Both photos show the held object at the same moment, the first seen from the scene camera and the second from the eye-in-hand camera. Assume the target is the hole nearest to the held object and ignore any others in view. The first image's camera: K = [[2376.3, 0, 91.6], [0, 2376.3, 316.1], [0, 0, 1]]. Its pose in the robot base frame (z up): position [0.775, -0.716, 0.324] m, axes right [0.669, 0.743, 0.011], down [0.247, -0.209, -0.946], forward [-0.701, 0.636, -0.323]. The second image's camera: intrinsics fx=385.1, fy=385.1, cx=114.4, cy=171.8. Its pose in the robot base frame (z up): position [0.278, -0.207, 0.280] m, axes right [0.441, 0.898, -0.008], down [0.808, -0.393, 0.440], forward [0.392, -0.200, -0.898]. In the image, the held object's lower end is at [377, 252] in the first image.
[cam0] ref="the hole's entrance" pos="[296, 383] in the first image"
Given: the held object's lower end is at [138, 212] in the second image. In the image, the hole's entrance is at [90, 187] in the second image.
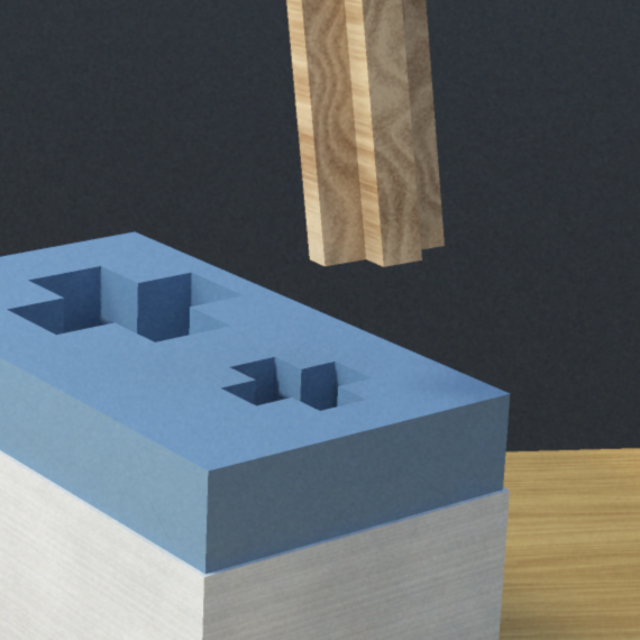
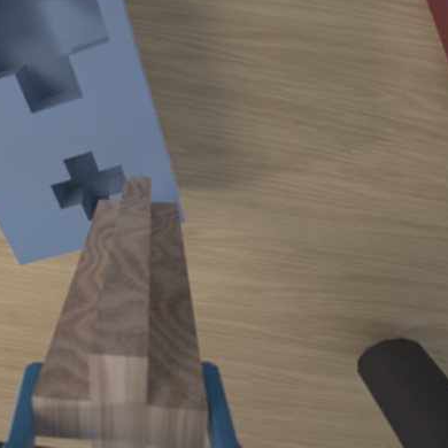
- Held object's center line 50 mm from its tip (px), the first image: [362, 72]
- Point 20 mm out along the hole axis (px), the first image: [299, 314]
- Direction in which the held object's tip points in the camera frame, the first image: [0.11, 0.97, 0.23]
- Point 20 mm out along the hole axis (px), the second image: [87, 207]
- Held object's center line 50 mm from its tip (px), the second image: [132, 275]
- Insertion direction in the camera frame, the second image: [0.01, -0.44, 0.90]
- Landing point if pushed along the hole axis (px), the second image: [135, 178]
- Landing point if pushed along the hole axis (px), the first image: [371, 368]
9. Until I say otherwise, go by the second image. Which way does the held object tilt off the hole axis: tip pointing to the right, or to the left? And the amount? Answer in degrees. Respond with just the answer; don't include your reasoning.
Right, 5°
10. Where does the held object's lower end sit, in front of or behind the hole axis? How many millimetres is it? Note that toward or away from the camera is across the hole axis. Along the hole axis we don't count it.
In front, 6 mm
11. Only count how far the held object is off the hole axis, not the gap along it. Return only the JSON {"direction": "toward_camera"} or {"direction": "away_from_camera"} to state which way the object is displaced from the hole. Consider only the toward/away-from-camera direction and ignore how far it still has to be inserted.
{"direction": "toward_camera"}
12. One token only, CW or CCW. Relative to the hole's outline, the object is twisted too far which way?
CW
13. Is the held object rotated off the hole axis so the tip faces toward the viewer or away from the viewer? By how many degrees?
Away, 7°
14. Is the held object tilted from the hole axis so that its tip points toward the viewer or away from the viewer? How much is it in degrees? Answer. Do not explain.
Away, 7°
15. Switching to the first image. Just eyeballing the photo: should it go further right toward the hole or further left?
It should go further left.
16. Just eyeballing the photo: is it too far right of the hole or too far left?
It's too far right.
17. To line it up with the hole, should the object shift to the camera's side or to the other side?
the camera's side
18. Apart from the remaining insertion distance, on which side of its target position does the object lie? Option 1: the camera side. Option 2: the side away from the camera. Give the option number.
2
